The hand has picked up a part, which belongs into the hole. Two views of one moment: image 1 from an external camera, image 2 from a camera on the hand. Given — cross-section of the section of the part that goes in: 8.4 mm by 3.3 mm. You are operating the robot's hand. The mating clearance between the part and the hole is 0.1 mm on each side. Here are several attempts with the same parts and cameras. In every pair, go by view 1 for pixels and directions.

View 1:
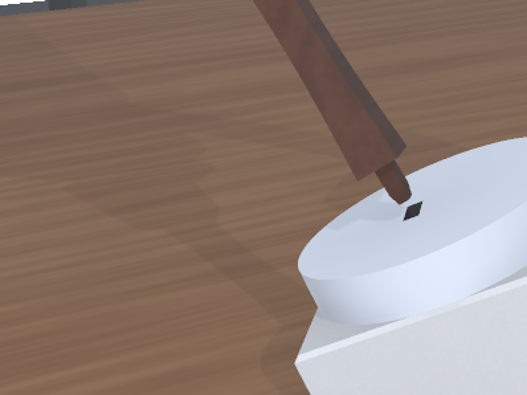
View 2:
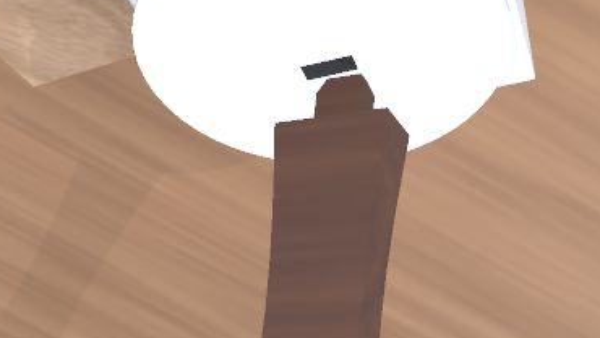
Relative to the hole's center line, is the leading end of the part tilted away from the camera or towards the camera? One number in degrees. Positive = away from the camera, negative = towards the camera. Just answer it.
-9.9
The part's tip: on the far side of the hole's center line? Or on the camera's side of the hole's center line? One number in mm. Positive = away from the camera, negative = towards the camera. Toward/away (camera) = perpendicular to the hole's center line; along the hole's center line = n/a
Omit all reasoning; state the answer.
-3.1
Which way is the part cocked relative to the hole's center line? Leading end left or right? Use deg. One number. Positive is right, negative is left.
5.7
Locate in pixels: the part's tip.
(405, 199)
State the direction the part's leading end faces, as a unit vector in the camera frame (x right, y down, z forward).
[0.53, 0.85, -0.01]

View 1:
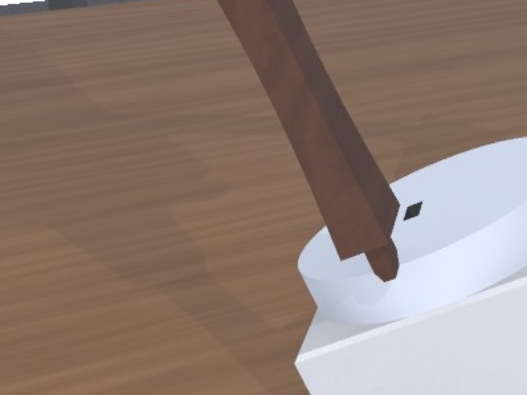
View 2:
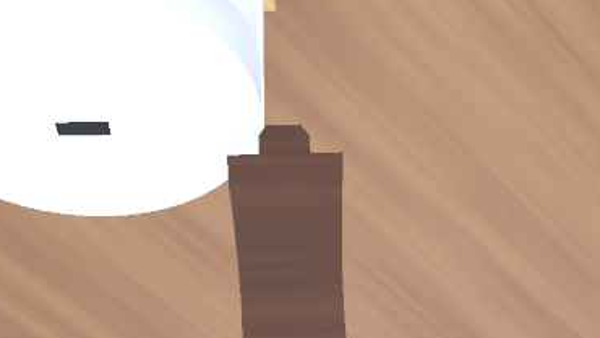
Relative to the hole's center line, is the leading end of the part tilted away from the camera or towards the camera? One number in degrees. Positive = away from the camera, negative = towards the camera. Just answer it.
1.1
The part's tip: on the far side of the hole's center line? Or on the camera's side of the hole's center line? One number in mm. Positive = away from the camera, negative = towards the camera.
-31.8
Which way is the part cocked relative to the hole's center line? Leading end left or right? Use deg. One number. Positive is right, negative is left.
-0.2
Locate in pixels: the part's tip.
(392, 273)
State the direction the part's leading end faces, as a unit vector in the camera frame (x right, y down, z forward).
[0.46, 0.87, 0.19]

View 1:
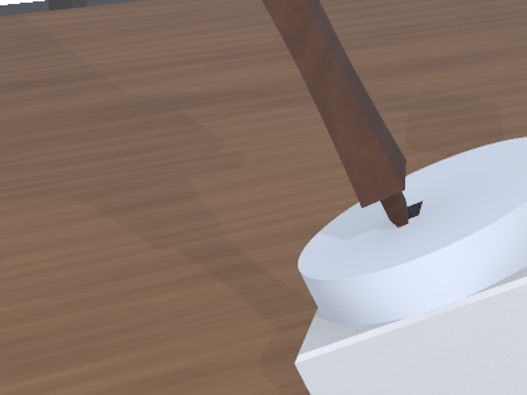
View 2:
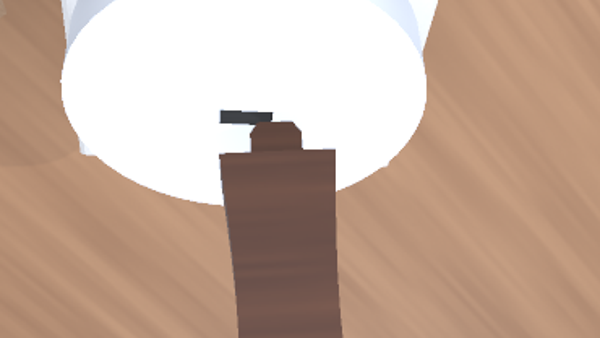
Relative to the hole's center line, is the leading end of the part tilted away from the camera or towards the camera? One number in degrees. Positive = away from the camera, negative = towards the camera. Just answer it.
2.2
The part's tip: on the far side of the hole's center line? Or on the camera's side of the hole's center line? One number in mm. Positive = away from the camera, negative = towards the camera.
-4.4
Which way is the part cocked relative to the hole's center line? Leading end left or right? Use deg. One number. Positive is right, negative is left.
0.6
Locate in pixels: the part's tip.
(403, 220)
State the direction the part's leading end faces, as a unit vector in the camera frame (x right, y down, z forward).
[0.48, 0.85, 0.21]

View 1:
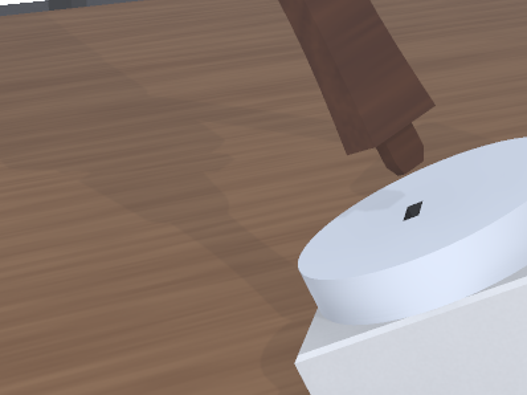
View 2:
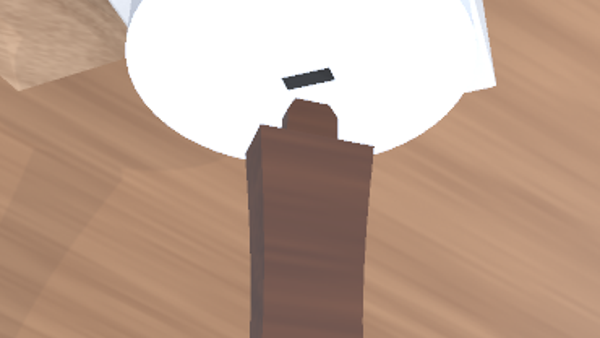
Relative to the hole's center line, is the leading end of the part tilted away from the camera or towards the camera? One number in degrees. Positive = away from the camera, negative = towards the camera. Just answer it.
-2.9
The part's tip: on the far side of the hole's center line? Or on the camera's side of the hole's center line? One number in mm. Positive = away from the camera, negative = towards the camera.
-2.3
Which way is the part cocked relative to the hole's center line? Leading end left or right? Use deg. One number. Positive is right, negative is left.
1.5
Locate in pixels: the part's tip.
(411, 168)
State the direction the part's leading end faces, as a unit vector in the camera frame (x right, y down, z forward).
[0.48, 0.87, 0.12]

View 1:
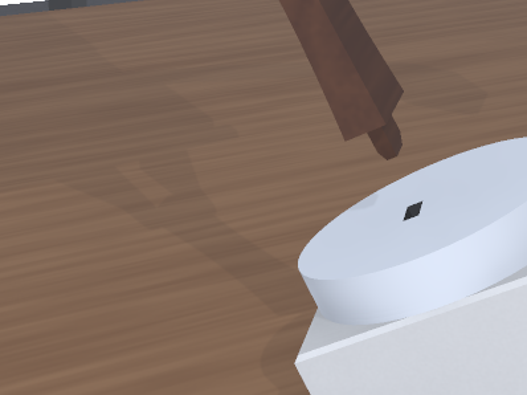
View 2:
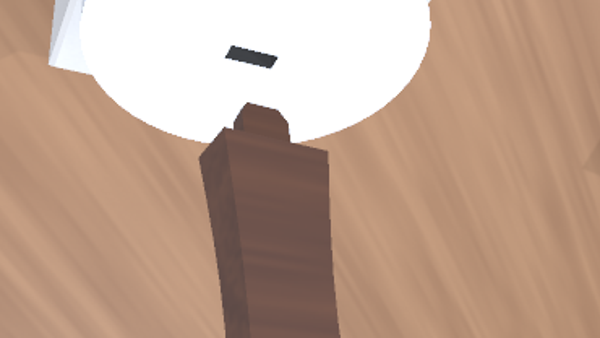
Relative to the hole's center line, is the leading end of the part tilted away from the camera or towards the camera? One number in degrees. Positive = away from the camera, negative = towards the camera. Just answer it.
2.7
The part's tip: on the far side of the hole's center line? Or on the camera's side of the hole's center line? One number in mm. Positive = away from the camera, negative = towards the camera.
-0.5
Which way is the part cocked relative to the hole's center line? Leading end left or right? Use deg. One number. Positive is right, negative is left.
1.9
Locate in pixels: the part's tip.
(394, 152)
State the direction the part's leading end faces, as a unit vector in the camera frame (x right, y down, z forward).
[0.50, 0.84, 0.21]
